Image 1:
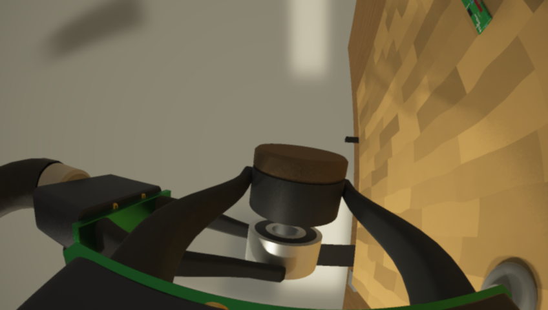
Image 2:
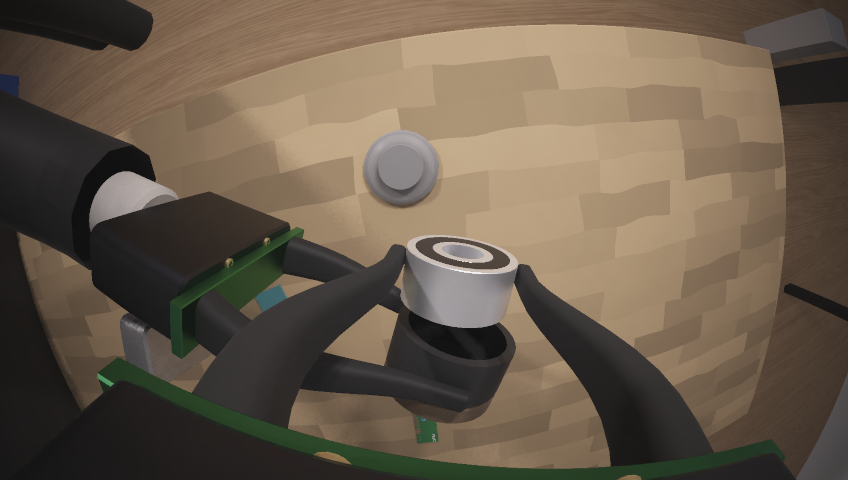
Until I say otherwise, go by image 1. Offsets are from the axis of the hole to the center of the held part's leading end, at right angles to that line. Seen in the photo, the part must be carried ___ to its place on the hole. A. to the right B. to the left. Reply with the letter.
A
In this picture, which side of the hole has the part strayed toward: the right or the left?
It has strayed toward the left.
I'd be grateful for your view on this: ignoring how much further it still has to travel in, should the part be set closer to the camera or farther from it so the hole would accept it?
farther
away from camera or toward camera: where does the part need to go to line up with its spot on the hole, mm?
away from camera, 6.4 mm
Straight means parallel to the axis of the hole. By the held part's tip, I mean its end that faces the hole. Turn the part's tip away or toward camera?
toward
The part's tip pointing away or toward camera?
away
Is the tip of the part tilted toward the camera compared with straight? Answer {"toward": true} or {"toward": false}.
{"toward": false}
